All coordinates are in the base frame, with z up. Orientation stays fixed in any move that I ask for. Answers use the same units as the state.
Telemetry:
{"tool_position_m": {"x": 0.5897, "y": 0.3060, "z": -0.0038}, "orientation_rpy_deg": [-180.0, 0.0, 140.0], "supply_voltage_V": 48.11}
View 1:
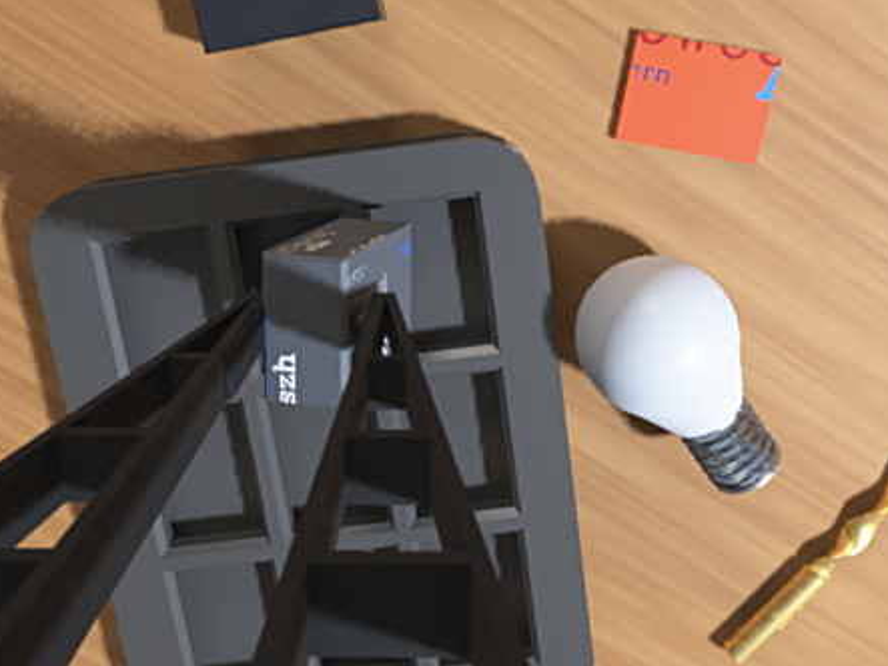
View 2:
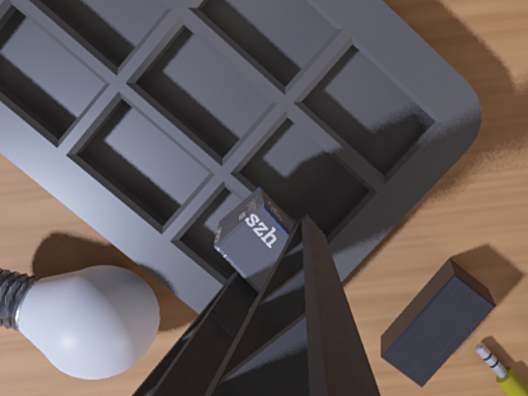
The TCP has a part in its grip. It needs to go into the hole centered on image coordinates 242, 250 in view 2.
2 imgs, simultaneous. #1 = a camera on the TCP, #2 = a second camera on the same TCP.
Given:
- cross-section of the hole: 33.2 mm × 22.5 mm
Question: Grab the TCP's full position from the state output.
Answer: {"x": 0.5897, "y": 0.3060, "z": -0.0038}
